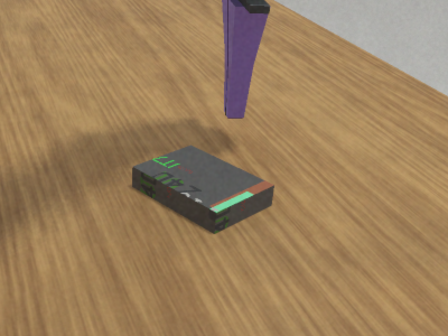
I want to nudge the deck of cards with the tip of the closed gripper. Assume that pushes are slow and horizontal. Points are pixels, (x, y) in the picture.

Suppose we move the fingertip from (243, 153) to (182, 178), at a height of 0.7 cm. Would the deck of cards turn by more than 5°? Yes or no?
Yes
